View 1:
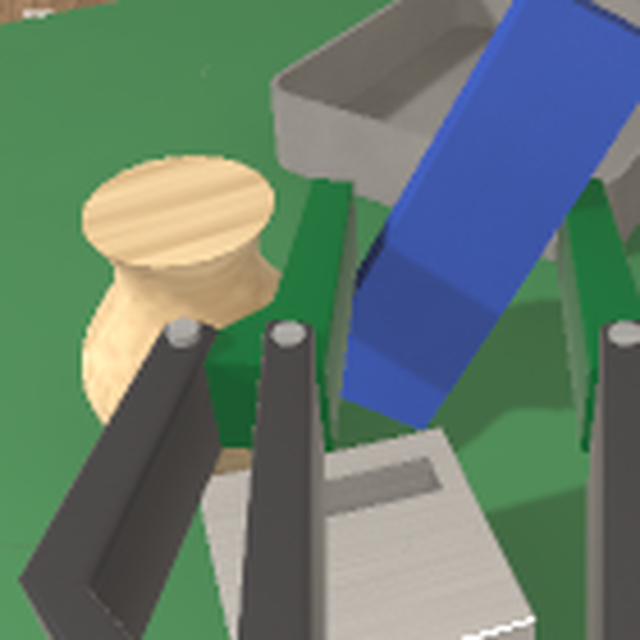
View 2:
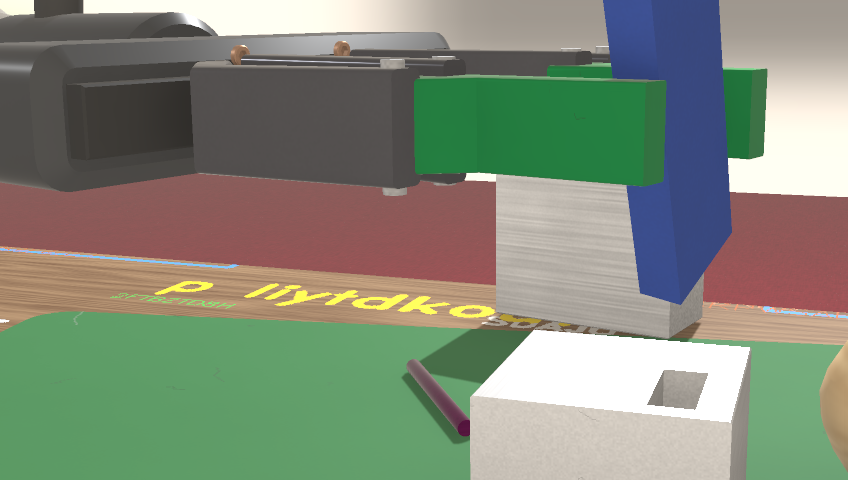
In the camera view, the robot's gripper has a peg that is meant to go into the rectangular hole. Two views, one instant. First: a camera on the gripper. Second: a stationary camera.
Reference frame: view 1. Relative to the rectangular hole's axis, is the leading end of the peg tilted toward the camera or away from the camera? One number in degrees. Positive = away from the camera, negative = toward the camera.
-4.8

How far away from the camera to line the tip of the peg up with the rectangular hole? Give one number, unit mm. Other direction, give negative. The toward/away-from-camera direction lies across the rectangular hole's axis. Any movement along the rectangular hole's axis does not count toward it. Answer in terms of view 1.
-0.5

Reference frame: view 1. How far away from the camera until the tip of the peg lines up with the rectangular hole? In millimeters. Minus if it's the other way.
-0.5

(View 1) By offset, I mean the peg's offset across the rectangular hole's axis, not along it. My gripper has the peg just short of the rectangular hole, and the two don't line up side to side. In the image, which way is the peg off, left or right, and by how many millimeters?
Left, 0.8 mm

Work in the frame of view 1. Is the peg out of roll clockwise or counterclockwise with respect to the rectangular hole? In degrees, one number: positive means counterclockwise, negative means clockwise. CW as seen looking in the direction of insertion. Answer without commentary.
-19.3

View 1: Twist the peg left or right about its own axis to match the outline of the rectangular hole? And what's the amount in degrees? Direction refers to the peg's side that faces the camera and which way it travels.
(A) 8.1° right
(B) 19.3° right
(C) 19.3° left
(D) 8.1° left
B

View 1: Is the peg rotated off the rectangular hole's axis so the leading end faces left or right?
left

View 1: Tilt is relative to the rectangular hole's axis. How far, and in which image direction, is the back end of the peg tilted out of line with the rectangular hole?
29.3° to the right
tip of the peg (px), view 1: (365, 392)
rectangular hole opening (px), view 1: (377, 487)
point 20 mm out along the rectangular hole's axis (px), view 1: (371, 420)
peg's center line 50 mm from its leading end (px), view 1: (498, 178)
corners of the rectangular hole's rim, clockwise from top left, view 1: (312, 483), (428, 456), (443, 489), (323, 518)
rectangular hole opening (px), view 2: (678, 388)
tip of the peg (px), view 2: (686, 262)
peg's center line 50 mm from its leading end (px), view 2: (668, 54)
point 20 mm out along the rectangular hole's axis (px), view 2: (681, 296)
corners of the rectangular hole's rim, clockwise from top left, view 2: (663, 369), (708, 373), (695, 409), (646, 404)
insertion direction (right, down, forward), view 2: [0.01, 0.98, 0.20]
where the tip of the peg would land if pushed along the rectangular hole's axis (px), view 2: (682, 387)
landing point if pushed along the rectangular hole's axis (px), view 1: (373, 485)
